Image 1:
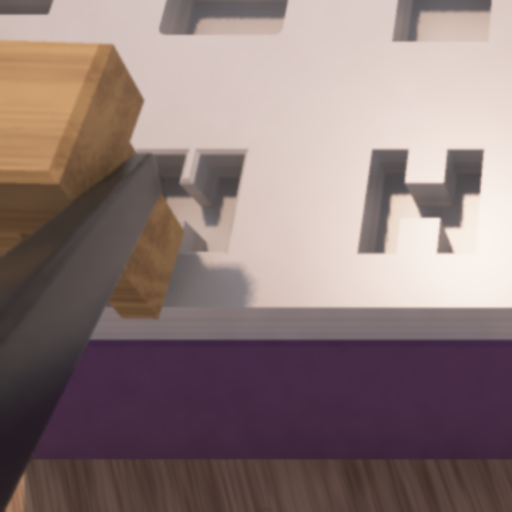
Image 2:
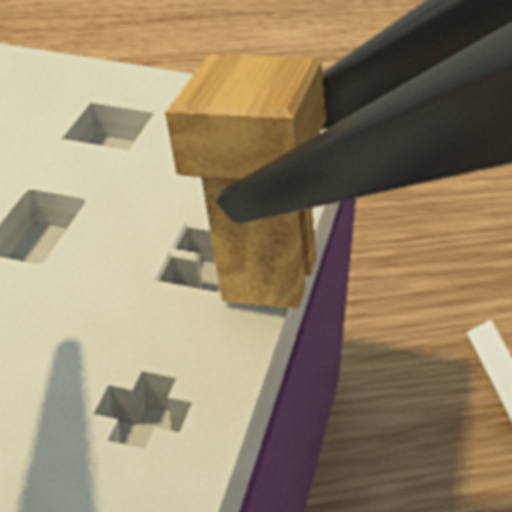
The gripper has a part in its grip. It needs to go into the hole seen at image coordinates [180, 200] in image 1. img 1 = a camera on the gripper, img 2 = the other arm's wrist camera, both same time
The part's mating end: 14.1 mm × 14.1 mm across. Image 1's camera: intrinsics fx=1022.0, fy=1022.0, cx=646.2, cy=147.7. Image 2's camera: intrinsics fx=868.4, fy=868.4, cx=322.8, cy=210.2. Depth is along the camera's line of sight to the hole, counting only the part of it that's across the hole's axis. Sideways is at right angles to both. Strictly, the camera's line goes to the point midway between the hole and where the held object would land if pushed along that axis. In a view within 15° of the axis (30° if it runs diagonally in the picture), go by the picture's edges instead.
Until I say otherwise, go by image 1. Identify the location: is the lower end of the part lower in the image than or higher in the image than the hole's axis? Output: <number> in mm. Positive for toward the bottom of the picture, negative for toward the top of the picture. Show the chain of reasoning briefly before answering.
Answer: Leading end at [123, 275], hole at [180, 200]
Gap along the axis ≈ 1.4 mm
Pushed straight in, it lands at [127, 278]
Its miss has a component of 94.2 px toward the bottom of the picture
Scale that way ≈ 7.34 px/mm
Offset = 94.2 / 7.34 = 12.8 mm
So: 12.8
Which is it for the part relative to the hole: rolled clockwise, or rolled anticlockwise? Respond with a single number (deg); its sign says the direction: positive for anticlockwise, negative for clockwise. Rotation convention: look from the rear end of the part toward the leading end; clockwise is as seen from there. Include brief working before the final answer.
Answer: Across its leading end, its midline runs from [77, 274] to [168, 276]
Matched to the hole, that would run from [77, 274] to [168, 276]
So it's rolled about 0°
So: 0
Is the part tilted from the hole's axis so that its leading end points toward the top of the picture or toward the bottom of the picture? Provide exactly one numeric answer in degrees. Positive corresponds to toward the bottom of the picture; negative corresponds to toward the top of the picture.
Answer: 8
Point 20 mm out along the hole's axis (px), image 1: [119, 136]
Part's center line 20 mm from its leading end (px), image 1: [66, 200]
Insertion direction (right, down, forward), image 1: [0.00, 0.47, 0.89]
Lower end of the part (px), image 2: [270, 282]
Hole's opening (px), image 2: [213, 258]
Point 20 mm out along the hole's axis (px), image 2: [210, 172]
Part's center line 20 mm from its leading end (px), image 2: [259, 190]
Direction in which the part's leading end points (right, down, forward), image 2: [0.06, 0.83, 0.56]
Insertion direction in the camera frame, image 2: [-0.05, 0.78, 0.63]
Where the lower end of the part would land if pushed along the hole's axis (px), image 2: [270, 288]
